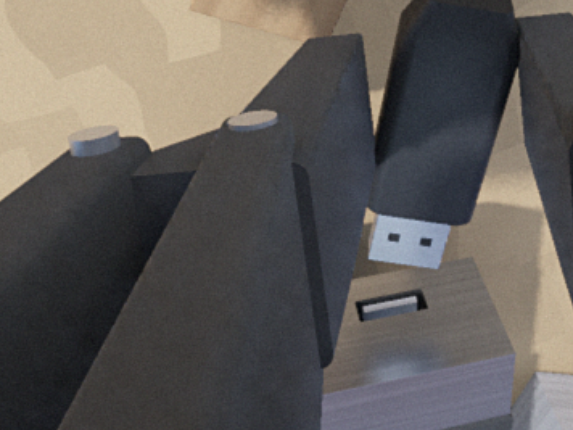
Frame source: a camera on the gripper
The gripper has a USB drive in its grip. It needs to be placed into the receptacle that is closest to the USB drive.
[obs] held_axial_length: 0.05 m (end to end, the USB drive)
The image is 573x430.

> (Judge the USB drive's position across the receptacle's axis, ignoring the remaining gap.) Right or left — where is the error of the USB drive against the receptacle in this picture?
Right
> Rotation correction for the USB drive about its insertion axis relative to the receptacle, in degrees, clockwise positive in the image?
-14
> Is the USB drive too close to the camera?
Yes.
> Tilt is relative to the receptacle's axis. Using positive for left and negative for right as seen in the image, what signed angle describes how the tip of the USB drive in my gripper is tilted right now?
11°
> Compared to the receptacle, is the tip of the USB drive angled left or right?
Left.
